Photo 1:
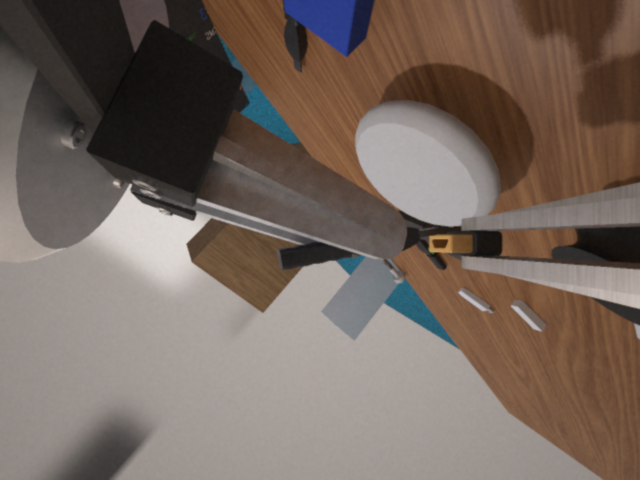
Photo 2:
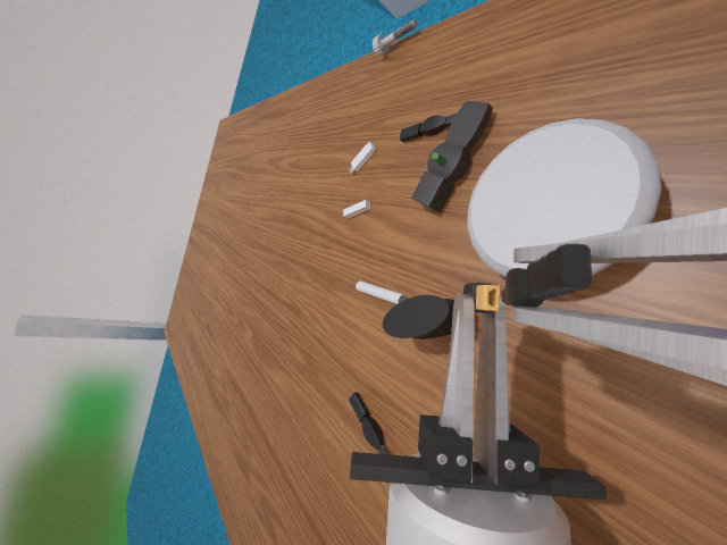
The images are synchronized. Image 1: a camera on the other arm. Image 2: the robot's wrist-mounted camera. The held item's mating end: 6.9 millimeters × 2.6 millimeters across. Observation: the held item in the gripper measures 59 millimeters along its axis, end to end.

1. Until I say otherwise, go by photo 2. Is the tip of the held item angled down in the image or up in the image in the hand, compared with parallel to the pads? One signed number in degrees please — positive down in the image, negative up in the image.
+11
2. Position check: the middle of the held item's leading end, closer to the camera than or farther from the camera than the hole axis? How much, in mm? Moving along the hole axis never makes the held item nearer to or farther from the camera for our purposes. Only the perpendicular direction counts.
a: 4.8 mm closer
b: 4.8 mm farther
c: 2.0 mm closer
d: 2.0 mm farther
b
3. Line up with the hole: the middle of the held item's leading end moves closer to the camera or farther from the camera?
Closer
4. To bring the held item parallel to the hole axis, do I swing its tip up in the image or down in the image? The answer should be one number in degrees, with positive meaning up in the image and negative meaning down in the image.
+7
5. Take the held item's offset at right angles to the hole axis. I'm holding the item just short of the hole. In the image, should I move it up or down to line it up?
down
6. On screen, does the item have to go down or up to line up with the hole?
Down
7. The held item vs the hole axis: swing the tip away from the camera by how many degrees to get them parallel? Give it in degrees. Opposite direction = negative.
-9
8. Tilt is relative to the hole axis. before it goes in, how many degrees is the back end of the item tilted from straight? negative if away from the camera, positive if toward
+9°
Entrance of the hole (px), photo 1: [439, 243]
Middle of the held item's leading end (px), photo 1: [435, 230]
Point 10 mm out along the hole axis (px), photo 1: [417, 243]
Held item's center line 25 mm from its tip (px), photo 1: [375, 241]
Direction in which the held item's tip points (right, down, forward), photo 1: [0.96, -0.16, 0.25]
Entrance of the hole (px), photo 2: [492, 297]
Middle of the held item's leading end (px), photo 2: [504, 296]
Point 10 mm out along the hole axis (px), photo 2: [503, 298]
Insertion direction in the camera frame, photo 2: [0.00, 0.08, 1.00]
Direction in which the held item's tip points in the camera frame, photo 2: [0.15, 0.20, 0.97]
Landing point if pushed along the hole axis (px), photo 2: [503, 296]
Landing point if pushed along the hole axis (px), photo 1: [437, 230]
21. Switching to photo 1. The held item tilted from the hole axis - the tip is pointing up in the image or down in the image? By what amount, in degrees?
9 degrees up
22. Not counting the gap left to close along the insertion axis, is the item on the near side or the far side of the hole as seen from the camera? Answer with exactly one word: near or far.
far
